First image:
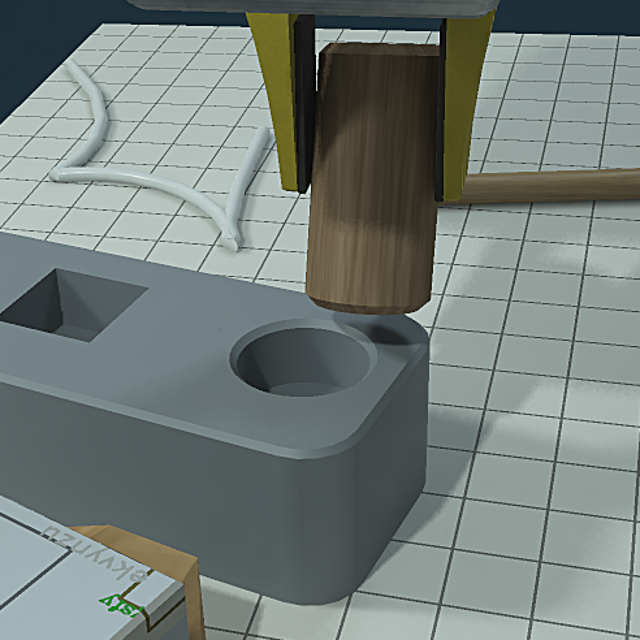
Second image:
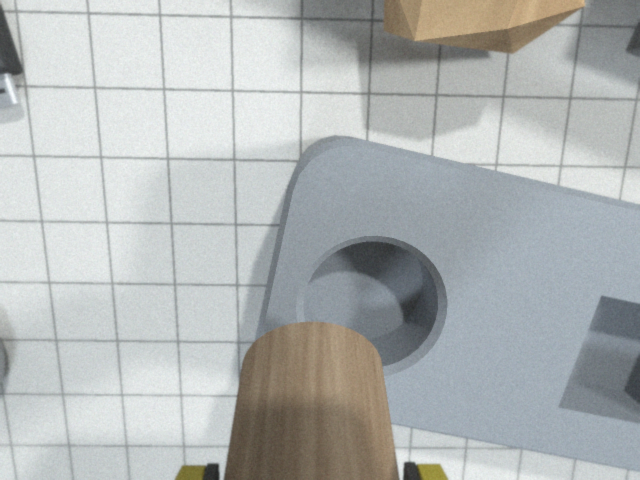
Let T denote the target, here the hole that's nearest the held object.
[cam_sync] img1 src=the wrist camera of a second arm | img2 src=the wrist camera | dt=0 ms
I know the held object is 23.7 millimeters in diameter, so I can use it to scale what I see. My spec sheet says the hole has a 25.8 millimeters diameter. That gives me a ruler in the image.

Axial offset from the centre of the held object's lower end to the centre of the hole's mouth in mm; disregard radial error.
8.8 mm
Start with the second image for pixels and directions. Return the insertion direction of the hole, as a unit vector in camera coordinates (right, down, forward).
[-0.02, -0.23, 0.97]
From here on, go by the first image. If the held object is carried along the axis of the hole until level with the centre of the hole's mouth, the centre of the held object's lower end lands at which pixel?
(366, 344)
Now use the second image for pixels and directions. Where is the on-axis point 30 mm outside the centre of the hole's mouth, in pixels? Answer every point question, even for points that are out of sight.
(401, 399)
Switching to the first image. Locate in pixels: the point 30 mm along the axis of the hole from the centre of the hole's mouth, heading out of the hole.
(299, 217)
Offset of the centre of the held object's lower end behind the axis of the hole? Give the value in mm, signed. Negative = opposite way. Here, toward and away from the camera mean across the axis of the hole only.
4.0
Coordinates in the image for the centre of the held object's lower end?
(366, 305)
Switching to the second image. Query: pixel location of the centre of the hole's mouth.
(371, 309)
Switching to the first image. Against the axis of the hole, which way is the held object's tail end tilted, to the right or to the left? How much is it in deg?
Right, 4 degrees
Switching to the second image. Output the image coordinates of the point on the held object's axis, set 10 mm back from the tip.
(312, 413)
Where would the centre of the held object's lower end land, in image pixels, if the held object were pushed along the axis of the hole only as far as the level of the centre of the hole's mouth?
(312, 341)
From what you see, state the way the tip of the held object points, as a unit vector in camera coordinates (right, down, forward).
[-0.01, -0.56, 0.83]
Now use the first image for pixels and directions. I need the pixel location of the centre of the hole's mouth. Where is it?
(302, 355)
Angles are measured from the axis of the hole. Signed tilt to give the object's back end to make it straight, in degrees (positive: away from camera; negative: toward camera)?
-20°
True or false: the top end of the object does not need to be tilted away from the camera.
True
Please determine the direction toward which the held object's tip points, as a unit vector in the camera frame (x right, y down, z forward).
[-0.02, 0.98, 0.22]
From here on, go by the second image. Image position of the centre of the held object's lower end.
(312, 363)
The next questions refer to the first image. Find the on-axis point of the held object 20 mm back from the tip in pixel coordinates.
(373, 200)
